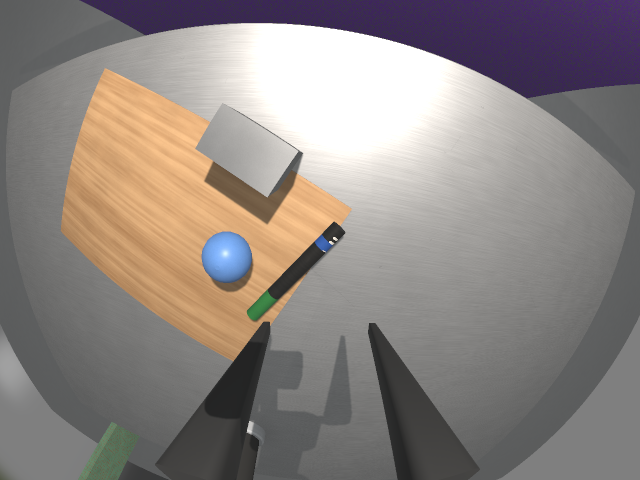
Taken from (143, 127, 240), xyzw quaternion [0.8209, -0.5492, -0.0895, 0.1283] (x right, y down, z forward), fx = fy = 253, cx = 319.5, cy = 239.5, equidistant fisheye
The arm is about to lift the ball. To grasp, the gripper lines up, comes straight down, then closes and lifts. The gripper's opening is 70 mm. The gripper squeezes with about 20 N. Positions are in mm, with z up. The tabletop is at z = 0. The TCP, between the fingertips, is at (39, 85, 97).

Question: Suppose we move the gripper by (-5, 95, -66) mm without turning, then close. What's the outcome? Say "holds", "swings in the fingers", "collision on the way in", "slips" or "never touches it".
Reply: holds

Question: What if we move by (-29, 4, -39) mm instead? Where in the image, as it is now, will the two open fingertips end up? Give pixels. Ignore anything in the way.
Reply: (264, 321) and (342, 324)

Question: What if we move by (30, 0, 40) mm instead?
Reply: (273, 331) and (405, 330)
